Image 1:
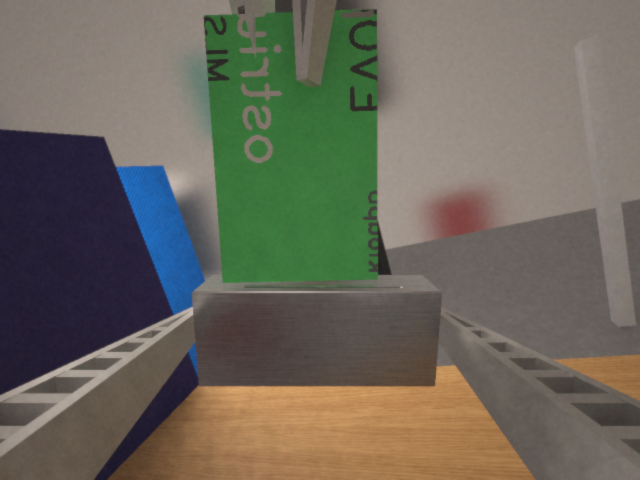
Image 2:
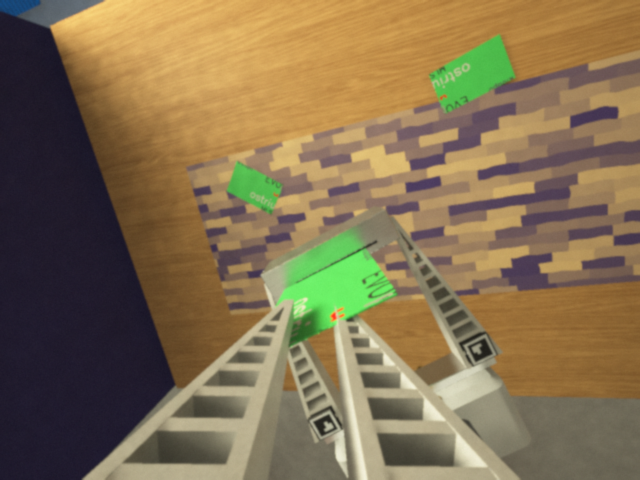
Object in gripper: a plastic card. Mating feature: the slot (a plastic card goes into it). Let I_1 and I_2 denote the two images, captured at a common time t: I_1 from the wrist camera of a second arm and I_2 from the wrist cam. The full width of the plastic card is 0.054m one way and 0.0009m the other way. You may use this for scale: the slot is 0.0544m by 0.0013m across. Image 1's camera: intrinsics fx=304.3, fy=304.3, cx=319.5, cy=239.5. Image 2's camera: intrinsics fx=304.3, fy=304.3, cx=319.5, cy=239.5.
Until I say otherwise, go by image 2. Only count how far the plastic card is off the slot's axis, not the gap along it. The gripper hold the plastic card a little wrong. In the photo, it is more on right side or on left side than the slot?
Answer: Left side
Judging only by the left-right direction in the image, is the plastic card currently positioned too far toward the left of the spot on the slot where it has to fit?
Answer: Yes
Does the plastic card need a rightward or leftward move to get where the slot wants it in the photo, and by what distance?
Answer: Rightward, 7.0 mm
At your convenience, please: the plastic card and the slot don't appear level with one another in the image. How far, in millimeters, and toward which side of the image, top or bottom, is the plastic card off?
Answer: Toward the bottom, 3.7 mm
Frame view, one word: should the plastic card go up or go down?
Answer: up
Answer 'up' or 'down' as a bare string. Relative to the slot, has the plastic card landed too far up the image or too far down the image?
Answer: down
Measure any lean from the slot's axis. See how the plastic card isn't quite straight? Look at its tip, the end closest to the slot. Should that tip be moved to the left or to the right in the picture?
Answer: Left
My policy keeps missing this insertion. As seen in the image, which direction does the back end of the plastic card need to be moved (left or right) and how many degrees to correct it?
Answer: Right, 3 degrees
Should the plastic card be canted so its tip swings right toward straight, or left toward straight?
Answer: Left
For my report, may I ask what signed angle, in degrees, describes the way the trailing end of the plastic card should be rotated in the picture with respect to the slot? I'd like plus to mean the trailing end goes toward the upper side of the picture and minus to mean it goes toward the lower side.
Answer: -2°
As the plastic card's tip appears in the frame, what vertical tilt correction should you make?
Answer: Tip tilted up
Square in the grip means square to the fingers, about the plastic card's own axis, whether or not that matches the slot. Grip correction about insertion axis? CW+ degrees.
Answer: +29°
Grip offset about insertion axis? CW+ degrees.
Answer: -29°
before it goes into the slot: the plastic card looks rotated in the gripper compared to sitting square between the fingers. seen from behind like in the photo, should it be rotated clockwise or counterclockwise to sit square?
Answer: clockwise
